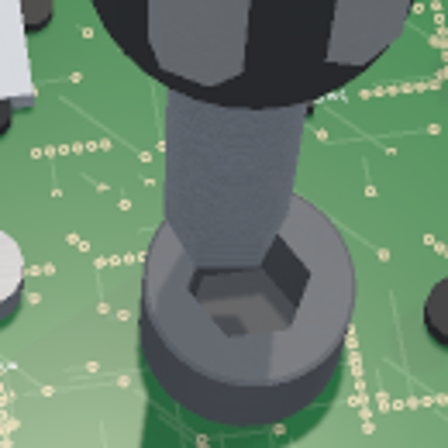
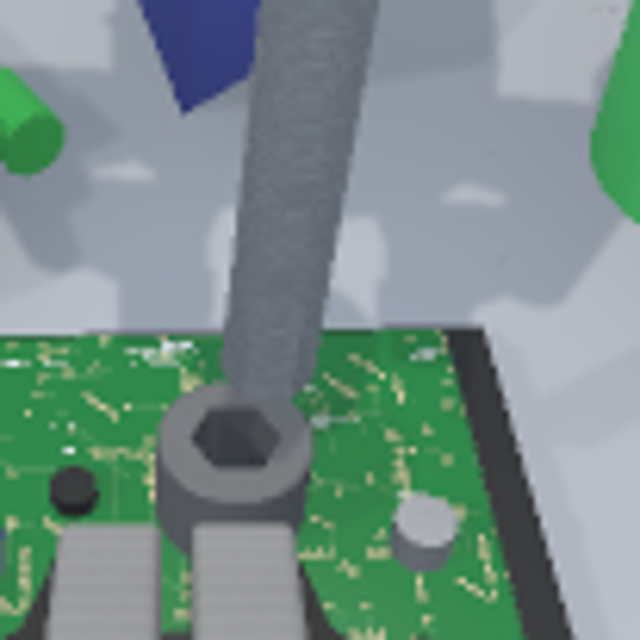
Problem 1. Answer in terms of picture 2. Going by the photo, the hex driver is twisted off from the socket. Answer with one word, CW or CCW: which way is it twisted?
CW
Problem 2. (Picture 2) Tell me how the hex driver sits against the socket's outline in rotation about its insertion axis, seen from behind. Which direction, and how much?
Clockwise, 8 degrees
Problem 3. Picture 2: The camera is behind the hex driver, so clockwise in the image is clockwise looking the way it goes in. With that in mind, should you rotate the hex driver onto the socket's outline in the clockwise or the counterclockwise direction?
Rotate it in the counterclockwise direction.
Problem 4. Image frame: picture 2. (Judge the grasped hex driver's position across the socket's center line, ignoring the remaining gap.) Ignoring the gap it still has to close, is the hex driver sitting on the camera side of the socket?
Yes
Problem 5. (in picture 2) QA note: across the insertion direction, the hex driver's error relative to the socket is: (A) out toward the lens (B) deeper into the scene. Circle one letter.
A
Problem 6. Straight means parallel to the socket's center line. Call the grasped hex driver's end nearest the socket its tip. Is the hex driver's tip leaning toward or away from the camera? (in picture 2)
It's leaning toward the camera.
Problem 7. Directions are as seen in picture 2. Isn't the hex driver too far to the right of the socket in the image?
Yes
